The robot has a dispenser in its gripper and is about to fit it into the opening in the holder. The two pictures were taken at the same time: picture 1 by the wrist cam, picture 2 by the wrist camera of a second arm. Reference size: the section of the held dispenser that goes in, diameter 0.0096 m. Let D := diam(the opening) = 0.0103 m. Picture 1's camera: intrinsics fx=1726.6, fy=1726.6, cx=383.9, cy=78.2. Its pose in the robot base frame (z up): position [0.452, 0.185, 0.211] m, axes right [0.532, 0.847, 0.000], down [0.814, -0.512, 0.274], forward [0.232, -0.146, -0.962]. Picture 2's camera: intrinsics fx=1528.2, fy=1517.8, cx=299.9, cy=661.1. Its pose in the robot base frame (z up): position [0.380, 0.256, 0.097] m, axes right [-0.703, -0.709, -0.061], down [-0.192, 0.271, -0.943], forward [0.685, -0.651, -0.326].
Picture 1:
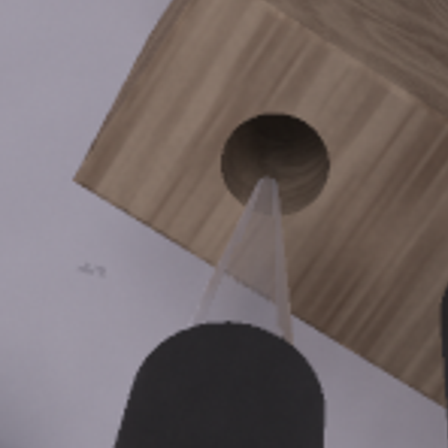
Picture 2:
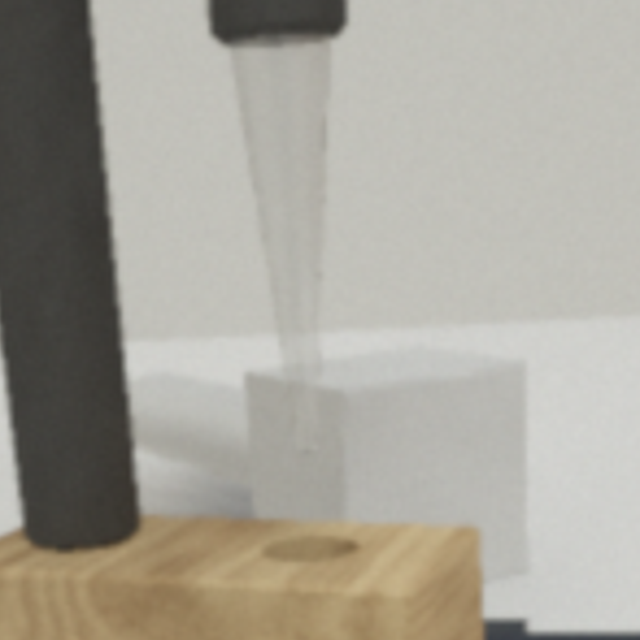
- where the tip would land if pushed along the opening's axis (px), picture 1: x=274, y=150
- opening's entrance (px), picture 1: x=275, y=164
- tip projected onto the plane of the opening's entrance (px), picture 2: x=313, y=552
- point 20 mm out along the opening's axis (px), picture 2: x=297, y=357
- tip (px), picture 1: x=267, y=187
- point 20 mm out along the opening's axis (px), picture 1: x=260, y=241
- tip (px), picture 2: x=307, y=453
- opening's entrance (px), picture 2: x=309, y=548
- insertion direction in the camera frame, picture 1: [0.00, -0.27, 0.96]
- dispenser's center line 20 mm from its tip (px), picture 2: x=293, y=251
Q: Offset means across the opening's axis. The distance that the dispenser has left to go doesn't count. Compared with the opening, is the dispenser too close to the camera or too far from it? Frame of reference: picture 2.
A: Too close
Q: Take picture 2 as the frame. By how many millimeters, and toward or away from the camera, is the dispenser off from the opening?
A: 1.4 mm toward the camera.
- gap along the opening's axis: 10.4 mm
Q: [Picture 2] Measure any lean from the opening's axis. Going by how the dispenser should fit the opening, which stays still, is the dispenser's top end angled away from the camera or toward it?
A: The top end is angled 2 degrees away from the camera.
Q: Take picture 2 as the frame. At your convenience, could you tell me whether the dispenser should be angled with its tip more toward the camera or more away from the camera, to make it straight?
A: Away
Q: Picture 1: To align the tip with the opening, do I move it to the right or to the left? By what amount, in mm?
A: right, 0.3 mm
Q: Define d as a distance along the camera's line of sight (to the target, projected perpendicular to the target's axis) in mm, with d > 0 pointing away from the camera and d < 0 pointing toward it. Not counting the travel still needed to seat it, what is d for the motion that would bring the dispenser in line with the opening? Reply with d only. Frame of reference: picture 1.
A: 1.4
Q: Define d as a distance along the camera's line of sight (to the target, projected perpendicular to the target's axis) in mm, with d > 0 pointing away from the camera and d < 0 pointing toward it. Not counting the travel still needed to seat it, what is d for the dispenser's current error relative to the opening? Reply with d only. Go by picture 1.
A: -1.4
